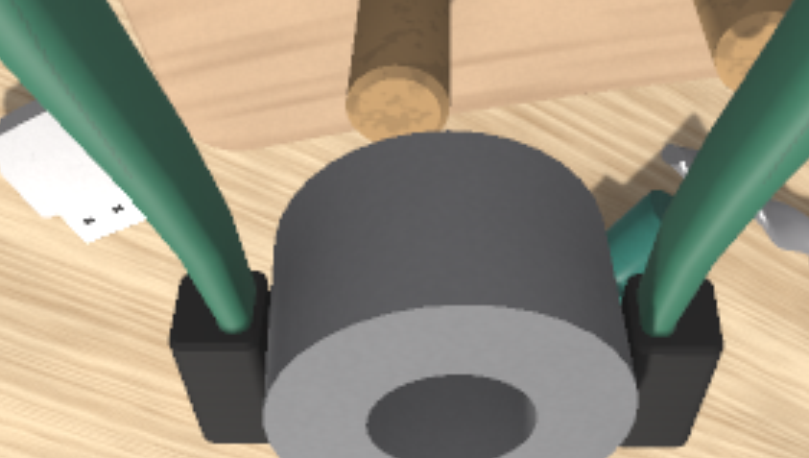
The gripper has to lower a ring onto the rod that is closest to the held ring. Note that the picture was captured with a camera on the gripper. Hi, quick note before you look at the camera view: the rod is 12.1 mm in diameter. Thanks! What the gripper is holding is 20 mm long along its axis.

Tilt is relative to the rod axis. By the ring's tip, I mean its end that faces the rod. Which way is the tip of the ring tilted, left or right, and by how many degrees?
Left, 3 degrees

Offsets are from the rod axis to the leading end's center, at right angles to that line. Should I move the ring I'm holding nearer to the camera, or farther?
I should move it farther.

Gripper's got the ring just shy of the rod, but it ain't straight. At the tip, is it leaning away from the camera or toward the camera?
Toward

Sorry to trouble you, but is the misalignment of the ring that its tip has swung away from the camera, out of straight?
No

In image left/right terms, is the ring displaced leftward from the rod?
No
